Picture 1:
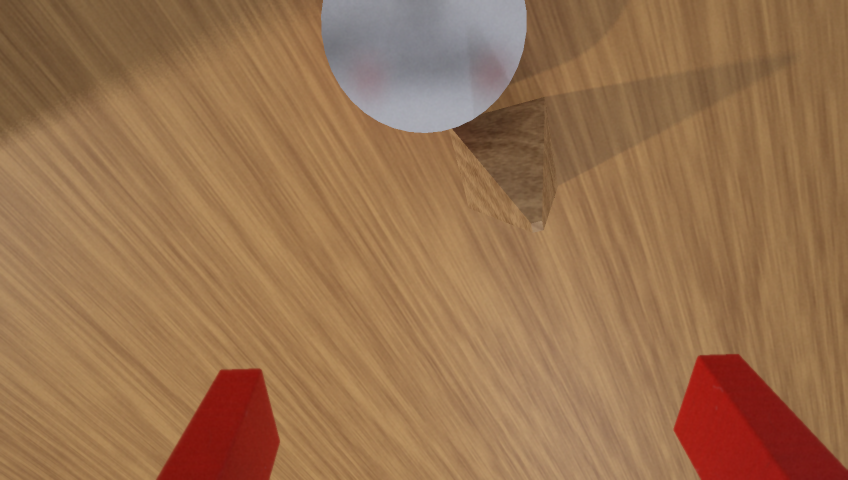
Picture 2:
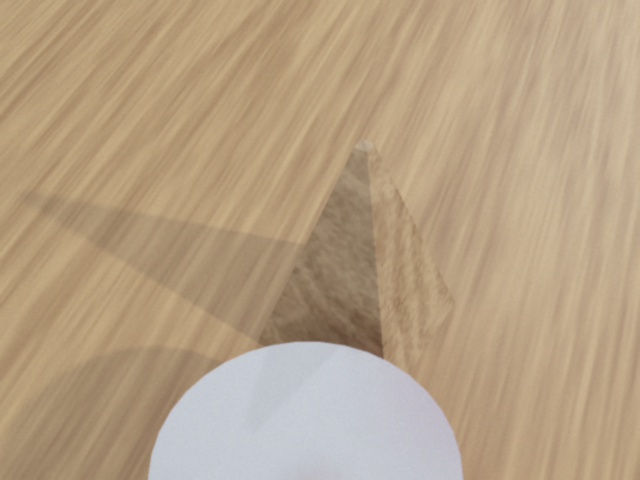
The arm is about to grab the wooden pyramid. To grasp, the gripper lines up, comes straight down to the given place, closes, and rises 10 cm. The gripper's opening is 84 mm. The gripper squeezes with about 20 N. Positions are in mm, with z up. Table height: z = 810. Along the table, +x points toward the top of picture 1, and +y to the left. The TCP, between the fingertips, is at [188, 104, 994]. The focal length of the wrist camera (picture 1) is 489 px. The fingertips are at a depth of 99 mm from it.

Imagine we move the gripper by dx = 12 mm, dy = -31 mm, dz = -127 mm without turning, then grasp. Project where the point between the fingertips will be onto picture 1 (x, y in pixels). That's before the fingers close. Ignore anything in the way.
[520, 142]

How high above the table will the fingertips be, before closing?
57 mm

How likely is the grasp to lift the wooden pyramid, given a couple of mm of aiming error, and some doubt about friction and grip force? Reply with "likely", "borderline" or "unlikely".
unlikely
